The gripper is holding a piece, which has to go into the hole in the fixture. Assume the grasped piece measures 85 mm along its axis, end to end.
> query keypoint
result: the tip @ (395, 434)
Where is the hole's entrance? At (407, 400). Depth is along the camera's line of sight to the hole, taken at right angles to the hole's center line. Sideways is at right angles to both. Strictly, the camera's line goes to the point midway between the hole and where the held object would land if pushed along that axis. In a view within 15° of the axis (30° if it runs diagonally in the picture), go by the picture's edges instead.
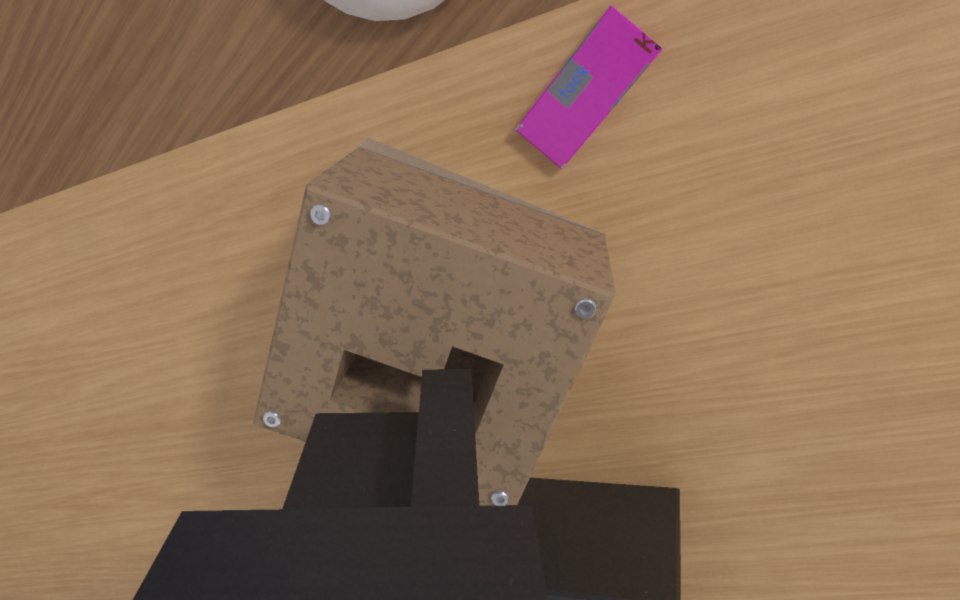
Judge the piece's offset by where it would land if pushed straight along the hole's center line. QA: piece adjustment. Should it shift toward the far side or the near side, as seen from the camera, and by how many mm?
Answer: Near side, 2 mm

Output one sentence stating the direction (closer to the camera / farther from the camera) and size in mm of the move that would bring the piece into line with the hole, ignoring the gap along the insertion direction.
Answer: Move it 2 mm closer to the camera.

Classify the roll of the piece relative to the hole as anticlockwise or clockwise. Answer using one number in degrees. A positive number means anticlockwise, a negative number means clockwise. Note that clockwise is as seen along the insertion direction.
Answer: 18

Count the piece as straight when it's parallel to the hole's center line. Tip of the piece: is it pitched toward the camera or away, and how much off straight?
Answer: Away, 5°

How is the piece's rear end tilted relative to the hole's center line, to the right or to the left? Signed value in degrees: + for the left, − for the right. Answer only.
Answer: -8

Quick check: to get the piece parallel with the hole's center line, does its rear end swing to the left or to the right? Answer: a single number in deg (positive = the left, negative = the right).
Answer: 8

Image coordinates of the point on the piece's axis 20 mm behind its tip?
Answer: (388, 485)

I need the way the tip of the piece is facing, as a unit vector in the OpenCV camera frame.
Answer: [-0.03, -0.37, 0.93]

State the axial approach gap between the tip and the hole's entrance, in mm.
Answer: 13

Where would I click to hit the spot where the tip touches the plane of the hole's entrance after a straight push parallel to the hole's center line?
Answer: (406, 406)

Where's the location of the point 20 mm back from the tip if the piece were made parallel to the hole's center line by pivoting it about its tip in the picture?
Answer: (374, 487)
